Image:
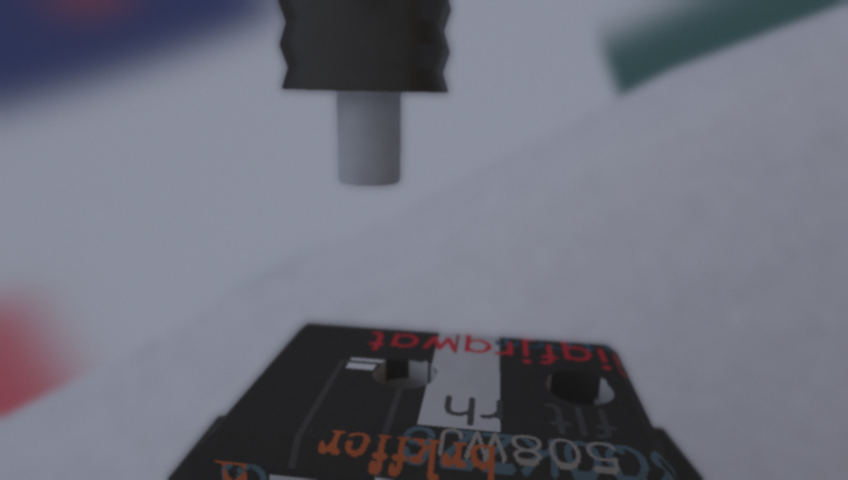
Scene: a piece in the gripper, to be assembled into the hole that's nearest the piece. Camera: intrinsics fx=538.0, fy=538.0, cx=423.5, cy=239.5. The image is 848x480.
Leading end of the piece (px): [369, 181]
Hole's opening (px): [404, 372]
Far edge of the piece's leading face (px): [370, 177]
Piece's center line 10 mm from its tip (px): [368, 86]
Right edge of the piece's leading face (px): [400, 182]
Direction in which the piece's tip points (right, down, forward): [-0.02, 0.97, 0.26]
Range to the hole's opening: 6.6 cm
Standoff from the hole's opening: 23 mm
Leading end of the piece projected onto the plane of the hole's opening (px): [370, 372]
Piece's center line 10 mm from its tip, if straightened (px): [368, 86]
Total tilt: 0°
